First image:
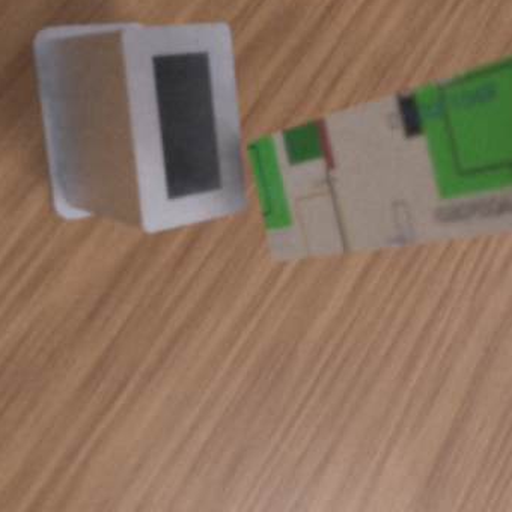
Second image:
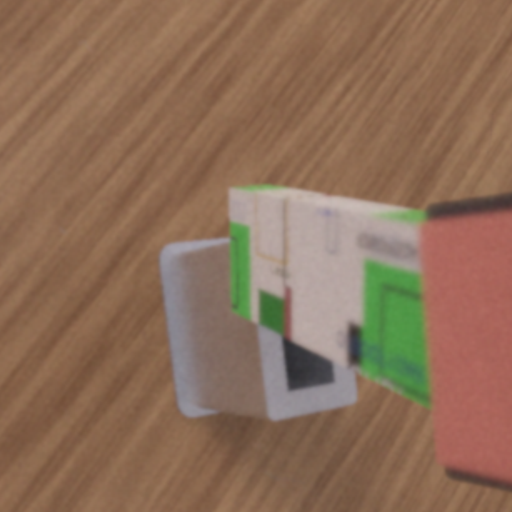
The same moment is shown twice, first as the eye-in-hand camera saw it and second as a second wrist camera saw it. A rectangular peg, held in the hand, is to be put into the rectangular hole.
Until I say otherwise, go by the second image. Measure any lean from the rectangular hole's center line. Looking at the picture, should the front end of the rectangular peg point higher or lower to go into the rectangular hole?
lower

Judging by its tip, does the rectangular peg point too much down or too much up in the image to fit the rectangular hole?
up

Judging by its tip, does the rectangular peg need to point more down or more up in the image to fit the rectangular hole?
down

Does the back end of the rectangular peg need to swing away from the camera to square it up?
Yes

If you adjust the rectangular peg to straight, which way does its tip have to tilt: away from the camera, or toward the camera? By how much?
Toward the camera, 4 degrees

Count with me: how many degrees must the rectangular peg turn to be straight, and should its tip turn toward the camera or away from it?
4 degrees, toward the camera.

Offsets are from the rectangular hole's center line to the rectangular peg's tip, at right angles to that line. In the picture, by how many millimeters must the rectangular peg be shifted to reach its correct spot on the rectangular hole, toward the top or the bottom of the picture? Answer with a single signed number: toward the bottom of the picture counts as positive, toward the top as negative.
+13 mm

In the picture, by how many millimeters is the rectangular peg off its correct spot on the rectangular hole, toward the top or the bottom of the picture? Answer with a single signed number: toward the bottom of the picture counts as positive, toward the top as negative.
-13 mm

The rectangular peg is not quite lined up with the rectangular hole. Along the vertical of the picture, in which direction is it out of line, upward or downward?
Upward

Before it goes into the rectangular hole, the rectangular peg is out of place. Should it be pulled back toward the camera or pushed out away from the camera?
Pushed out
